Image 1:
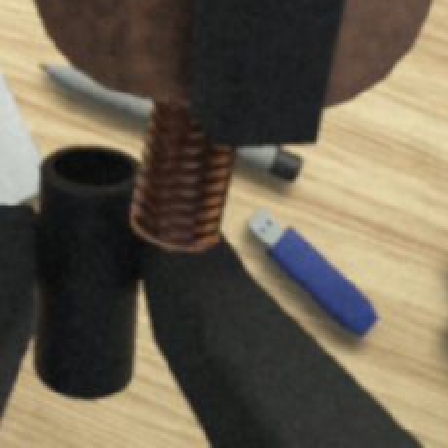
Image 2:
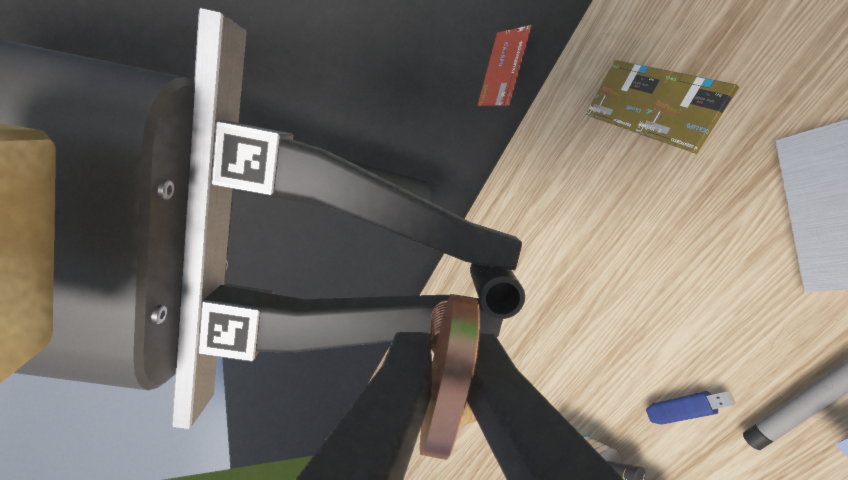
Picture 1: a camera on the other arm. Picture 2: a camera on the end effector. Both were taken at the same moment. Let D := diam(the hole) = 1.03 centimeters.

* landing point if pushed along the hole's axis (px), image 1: (173, 233)
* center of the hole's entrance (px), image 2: (502, 298)
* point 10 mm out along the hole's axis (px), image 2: (509, 311)
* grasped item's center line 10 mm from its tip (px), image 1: (190, 145)
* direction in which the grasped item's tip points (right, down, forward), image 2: [0.05, -0.33, 0.94]
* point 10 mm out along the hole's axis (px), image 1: (96, 92)
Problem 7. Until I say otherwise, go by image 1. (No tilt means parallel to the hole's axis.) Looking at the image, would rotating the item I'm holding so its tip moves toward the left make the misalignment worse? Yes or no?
Yes
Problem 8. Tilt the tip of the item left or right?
Right
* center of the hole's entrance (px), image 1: (93, 166)
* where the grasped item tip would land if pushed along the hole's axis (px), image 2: (447, 313)
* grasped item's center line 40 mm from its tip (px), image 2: (447, 406)
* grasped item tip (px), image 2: (448, 314)
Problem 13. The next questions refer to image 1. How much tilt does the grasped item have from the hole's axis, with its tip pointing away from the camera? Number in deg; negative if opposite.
1
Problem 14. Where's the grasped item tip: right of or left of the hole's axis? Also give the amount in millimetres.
right, 10 mm
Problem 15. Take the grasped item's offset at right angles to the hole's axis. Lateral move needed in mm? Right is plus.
-10 mm
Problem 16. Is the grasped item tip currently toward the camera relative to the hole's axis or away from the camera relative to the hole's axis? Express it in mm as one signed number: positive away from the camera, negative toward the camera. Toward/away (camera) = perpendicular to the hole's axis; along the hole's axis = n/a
-14
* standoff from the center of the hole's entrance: 1 mm
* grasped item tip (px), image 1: (173, 228)
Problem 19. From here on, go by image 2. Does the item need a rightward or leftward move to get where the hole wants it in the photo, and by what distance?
Rightward, 17 mm
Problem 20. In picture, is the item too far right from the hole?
No
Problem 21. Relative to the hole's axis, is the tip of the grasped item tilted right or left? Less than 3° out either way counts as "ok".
right
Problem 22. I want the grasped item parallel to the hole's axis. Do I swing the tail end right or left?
right
